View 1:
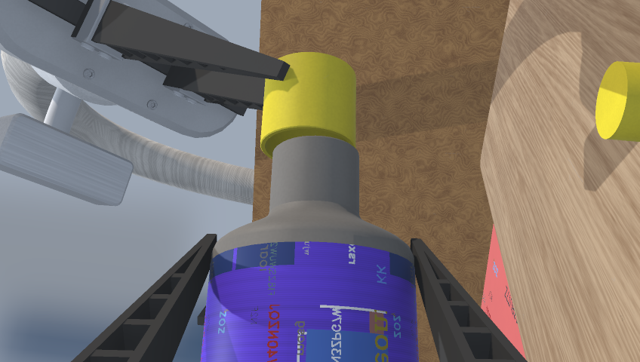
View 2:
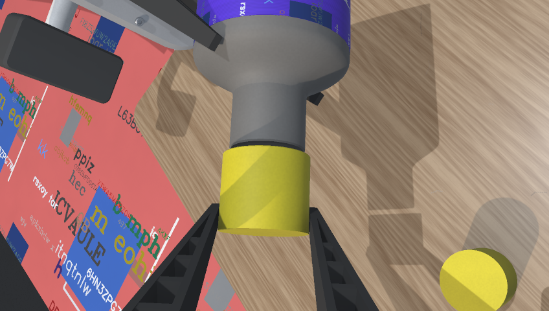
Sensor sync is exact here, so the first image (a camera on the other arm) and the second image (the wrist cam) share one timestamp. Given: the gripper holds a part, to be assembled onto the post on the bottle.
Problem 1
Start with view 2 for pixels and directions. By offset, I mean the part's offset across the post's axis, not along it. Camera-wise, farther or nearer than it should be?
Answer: Nearer
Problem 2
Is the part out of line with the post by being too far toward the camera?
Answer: Yes
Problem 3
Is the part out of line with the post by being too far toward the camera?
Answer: Yes
